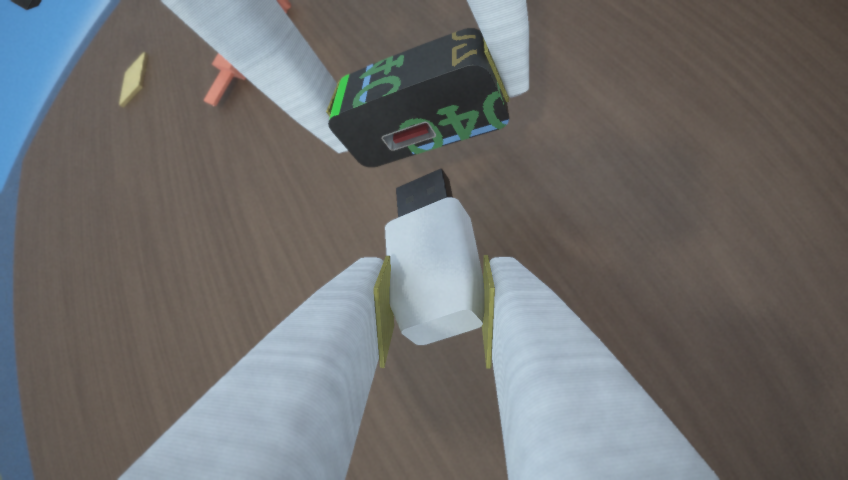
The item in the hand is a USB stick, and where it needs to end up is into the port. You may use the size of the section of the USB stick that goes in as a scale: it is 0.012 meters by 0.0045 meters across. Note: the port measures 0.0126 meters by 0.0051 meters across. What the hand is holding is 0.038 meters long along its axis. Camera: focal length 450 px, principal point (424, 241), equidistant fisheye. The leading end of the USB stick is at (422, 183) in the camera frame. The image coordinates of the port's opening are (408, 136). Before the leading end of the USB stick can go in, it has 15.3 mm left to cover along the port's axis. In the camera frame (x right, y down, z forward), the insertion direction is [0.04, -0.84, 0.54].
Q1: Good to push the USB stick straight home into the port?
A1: Not yet. Swing the USB stick's back end 7 deg to the left and 6 deg further from the camera, pivoting on its tip. Move the USB stick 4.1 mm to the left. Then guide it straight in.
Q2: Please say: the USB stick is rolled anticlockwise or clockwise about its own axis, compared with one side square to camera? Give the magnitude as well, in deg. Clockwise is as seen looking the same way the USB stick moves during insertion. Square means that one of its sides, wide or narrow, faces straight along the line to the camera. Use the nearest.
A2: anticlockwise, 21 deg
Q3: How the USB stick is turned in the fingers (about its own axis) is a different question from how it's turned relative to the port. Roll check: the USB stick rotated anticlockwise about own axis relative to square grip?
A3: yes
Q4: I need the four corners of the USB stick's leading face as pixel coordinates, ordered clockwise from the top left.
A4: (395, 187), (441, 167), (449, 179), (404, 198)
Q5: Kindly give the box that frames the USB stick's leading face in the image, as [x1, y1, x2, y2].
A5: [395, 167, 449, 198]
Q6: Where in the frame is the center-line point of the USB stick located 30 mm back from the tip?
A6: (437, 293)
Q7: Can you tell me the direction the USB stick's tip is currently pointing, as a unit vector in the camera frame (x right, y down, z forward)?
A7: [-0.10, -0.78, 0.62]
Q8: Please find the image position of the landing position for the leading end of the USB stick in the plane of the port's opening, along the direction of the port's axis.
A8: (424, 137)
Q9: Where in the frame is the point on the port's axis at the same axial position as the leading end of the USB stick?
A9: (404, 181)
